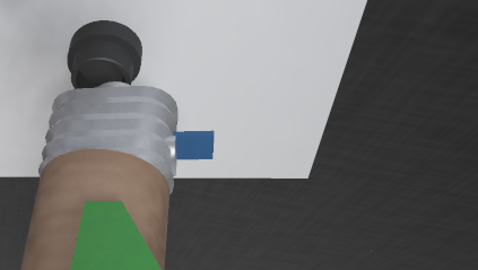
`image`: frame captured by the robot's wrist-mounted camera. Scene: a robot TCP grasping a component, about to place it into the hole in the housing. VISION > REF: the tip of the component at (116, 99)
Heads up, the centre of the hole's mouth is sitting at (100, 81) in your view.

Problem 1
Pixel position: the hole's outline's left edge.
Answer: (75, 78)
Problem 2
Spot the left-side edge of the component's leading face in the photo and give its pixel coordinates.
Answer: (92, 96)
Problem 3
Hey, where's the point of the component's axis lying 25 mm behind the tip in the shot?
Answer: (105, 179)
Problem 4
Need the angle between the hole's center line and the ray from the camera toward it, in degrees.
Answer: 46°
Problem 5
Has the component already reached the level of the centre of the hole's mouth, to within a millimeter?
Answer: no
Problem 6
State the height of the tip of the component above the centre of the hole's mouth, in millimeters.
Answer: 8.4 mm
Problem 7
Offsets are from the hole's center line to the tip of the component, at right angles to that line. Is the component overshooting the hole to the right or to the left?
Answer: right
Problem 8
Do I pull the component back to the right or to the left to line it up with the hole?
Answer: left
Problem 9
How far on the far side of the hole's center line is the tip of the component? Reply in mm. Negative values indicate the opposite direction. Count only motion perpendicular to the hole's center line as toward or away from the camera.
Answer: -3.1
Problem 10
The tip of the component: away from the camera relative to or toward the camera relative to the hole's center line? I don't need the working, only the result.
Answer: toward
